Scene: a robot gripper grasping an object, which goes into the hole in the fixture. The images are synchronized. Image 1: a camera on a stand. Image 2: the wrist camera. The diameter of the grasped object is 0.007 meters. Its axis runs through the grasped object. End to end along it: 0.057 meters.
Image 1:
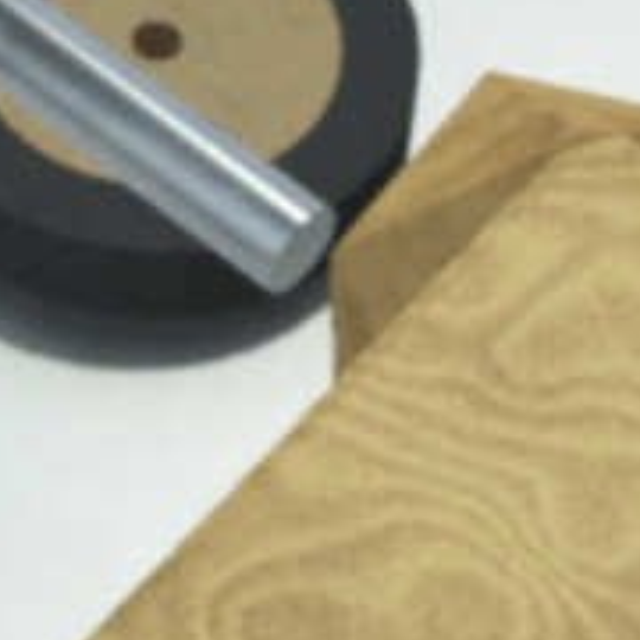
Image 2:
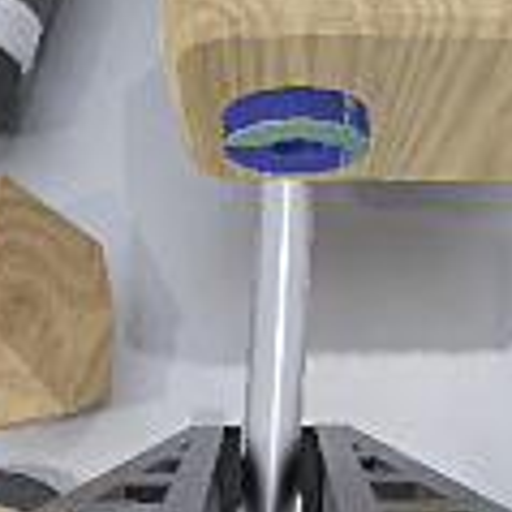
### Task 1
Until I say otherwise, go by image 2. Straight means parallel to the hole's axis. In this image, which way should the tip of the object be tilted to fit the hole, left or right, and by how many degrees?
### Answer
Left, 4 degrees
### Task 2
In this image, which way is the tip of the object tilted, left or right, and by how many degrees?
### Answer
Right, 4 degrees
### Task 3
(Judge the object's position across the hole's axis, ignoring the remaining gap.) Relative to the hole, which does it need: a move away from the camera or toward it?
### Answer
away
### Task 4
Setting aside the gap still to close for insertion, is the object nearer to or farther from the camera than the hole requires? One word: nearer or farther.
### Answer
nearer
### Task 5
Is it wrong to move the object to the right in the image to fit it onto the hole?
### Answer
No
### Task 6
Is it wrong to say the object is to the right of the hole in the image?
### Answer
Yes
